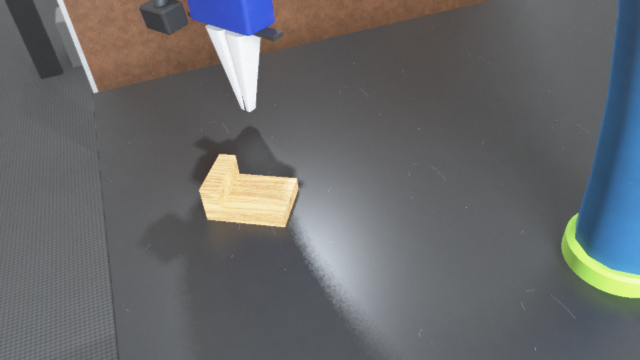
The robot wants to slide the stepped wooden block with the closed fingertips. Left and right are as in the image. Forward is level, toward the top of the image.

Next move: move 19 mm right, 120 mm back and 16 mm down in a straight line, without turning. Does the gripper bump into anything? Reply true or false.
true
